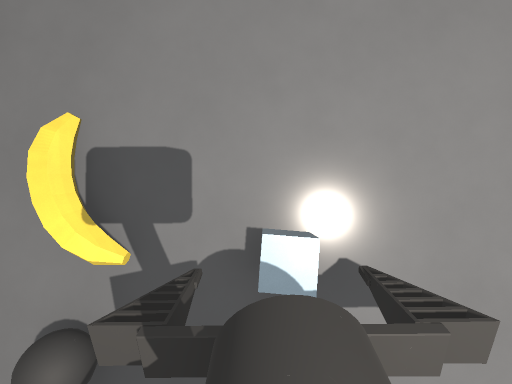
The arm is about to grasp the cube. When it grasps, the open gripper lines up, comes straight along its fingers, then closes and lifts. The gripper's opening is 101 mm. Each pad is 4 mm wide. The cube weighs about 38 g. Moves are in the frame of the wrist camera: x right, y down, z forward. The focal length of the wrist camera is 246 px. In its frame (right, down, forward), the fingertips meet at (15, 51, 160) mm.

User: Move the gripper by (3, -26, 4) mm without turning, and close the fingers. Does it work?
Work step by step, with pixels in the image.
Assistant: Open fingertips: (208, 230) and (360, 227)
Their height above the table: 19 mm
Way in: clear.
The fingers overlap it by 17 mm from their tips.
Width at the pads: 34 mm
Once gripped, the pads press on it head-on.
Weight: about 38 g
Center of mass: (286, 258)
The pads can hold that.
Answer: Yes.
